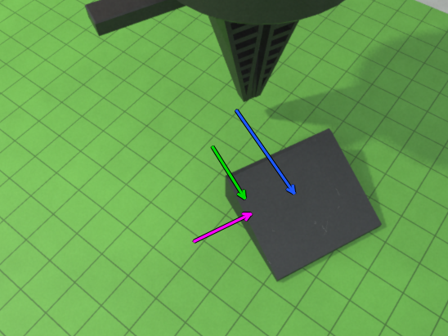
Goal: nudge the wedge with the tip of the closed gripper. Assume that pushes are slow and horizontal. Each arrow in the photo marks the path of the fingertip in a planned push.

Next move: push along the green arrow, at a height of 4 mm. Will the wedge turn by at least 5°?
Yes
